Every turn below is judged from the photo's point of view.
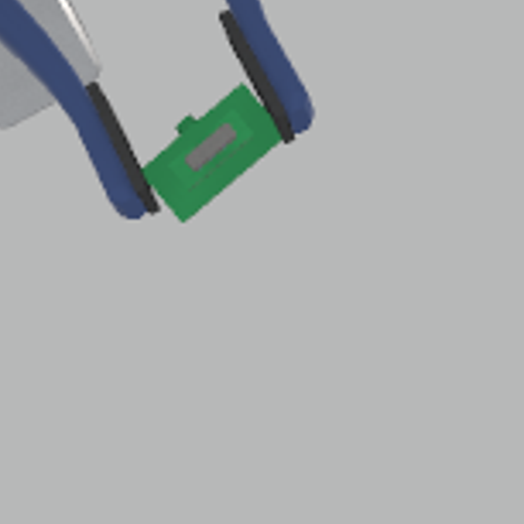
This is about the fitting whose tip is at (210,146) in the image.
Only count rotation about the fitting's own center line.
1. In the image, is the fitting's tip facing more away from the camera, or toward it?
Toward
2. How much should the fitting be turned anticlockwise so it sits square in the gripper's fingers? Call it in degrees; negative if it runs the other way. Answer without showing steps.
-13
